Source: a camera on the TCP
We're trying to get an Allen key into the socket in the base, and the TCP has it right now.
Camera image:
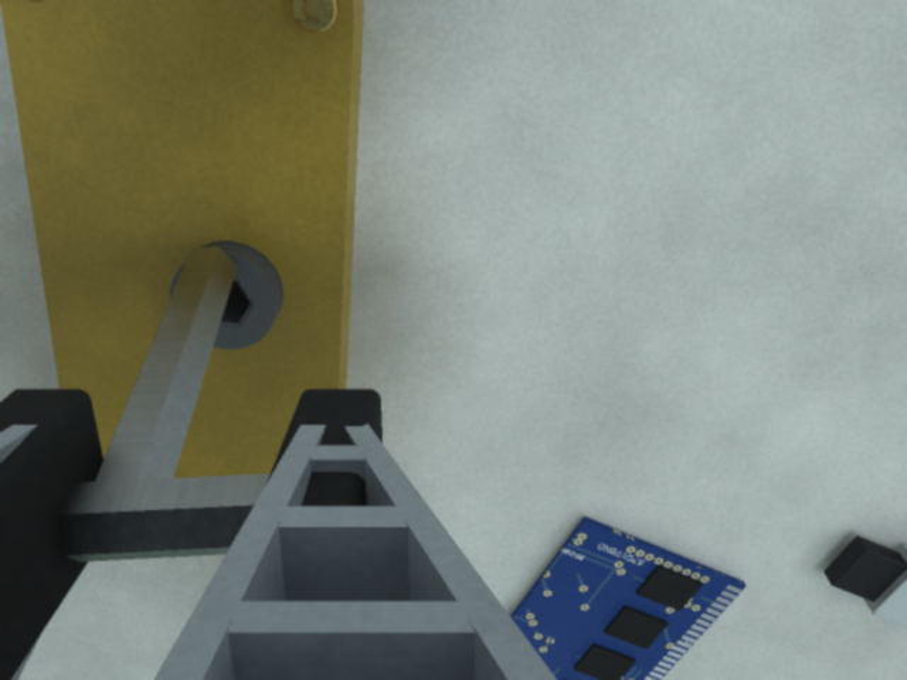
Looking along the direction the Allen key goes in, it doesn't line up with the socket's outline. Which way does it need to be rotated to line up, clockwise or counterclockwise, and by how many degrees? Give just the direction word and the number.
clockwise 5.9
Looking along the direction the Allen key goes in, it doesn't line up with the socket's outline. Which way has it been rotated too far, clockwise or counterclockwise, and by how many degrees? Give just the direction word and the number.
counterclockwise 5.9
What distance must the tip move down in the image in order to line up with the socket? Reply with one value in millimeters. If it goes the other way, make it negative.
7.5
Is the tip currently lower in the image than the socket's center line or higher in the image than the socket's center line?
higher
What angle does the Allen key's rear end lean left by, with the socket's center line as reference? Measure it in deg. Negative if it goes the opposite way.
-4.4
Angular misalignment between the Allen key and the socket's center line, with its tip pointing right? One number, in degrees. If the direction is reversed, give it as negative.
-4.4
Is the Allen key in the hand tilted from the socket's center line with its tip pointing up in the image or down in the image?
up
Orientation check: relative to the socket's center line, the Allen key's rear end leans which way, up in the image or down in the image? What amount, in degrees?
8.7° down
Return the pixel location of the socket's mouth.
(223, 302)
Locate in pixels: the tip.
(210, 265)
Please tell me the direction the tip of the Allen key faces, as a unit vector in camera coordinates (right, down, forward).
[-0.07, -0.59, 0.80]
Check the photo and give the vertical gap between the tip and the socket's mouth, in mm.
2.5
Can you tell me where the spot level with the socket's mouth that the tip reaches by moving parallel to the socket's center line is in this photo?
(215, 260)
